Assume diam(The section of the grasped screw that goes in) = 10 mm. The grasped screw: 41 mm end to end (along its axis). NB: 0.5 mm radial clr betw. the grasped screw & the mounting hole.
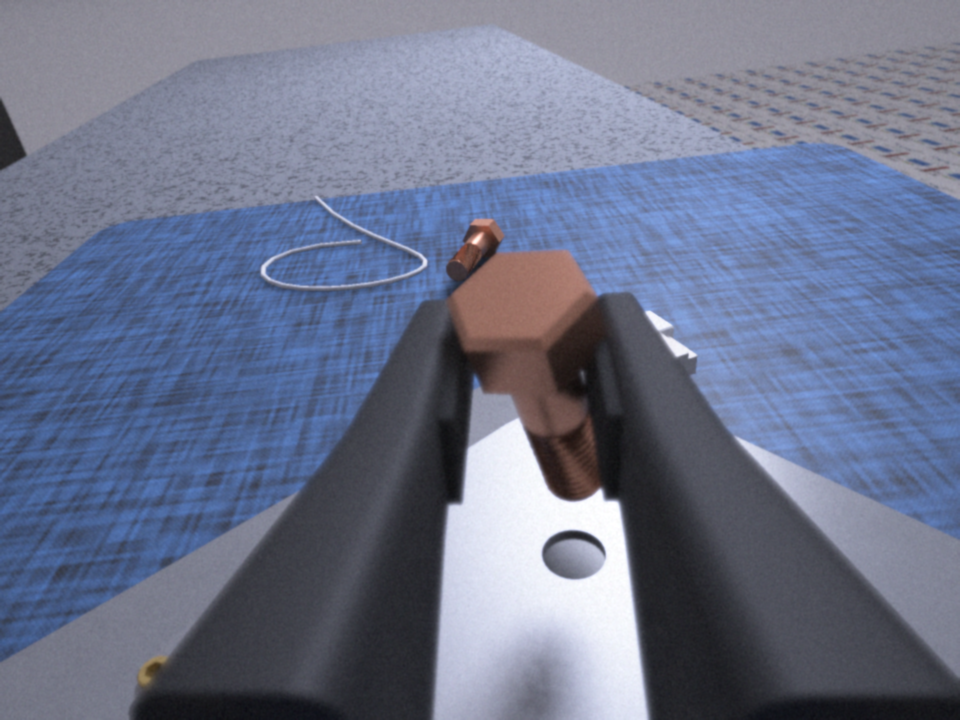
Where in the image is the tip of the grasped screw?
[575, 475]
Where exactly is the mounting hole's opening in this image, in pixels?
[573, 553]
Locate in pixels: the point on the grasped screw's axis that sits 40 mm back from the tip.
[518, 297]
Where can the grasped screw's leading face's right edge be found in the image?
[605, 473]
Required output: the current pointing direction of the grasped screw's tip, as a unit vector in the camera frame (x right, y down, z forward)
[0.27, 0.63, 0.73]
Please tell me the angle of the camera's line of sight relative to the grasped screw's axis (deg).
31 deg
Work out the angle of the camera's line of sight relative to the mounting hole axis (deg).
41 deg
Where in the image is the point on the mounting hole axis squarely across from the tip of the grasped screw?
[571, 477]
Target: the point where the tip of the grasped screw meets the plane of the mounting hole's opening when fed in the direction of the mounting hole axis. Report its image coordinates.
[577, 551]
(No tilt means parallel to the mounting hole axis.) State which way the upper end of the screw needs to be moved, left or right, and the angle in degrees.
Right, 8 degrees
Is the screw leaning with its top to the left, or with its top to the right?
Top to the left
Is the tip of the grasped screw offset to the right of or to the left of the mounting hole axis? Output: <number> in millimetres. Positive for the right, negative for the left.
0.6
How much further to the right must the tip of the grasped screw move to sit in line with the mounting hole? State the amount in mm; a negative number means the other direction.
-0.6
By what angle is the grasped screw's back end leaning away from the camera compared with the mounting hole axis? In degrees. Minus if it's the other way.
-18
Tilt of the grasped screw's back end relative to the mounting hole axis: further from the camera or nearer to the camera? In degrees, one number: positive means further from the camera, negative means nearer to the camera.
-18
